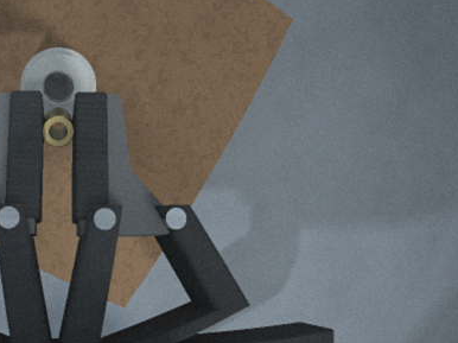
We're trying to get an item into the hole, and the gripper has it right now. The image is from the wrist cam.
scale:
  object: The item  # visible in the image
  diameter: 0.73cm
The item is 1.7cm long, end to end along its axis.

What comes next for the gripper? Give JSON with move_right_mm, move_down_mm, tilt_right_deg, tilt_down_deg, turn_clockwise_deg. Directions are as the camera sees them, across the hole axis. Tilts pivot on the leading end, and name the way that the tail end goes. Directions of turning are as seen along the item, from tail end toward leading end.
{"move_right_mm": 0.0, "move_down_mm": -8.3, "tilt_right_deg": 0, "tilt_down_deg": 0, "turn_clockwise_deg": 0}
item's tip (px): x=58, y=121
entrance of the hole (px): x=58, y=87
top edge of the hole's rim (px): x=58, y=72
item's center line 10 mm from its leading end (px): x=58, y=127
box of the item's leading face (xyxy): [44, 107, 72, 134]
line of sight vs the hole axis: 4 degrees
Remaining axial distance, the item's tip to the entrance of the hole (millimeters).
Hard to tell from nearly end-on: about 0 to 13 mm. A side view would settle it.
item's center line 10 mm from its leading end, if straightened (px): x=58, y=127
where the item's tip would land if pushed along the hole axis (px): x=58, y=117
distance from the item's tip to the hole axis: 8.3 mm
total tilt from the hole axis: 0 degrees
